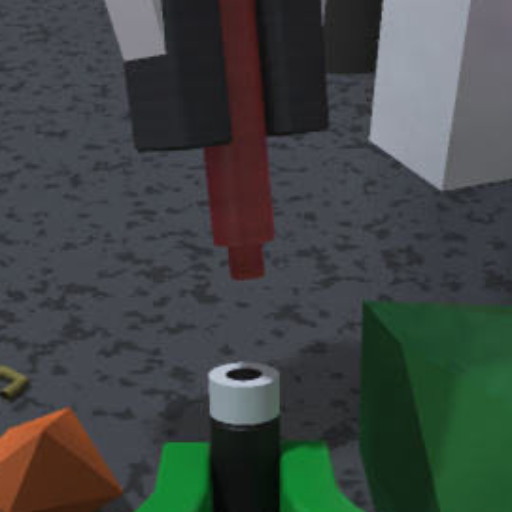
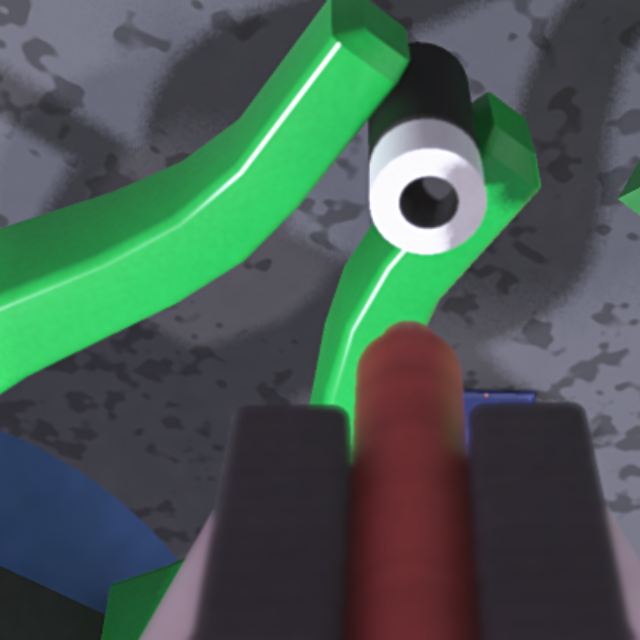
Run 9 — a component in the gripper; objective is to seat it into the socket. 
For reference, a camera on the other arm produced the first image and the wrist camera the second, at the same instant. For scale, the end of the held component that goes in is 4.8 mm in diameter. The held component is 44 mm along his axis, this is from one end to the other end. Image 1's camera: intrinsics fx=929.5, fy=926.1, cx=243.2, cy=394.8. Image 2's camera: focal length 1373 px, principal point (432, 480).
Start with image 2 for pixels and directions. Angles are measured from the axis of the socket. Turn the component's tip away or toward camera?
toward
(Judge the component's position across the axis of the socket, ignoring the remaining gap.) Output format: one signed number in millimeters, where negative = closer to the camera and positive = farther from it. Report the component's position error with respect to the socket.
4.0
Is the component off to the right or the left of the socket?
It's off to the left.
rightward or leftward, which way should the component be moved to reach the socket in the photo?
rightward
